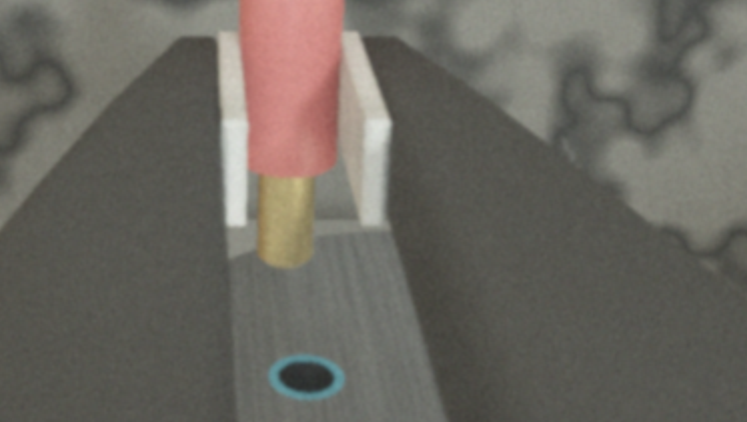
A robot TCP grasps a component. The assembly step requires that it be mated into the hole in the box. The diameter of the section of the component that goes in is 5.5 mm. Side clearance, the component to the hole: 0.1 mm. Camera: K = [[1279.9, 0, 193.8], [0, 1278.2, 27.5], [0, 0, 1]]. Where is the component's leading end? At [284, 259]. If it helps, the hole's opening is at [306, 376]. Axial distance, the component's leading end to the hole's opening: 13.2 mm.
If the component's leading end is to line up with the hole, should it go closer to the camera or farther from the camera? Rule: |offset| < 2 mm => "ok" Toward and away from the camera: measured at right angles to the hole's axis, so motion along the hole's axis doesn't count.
ok

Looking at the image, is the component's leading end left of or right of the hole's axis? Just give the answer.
left

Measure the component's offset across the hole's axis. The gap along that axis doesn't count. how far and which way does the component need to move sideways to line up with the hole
2.5 mm right

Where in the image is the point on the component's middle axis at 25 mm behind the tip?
[290, 16]

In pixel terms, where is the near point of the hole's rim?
[306, 393]

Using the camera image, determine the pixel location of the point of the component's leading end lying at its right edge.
[304, 259]

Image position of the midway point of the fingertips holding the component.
[286, 76]

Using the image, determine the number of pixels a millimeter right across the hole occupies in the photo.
10.0

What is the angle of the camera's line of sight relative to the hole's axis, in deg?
55.8°

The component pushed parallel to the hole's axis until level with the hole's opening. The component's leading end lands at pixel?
[281, 374]
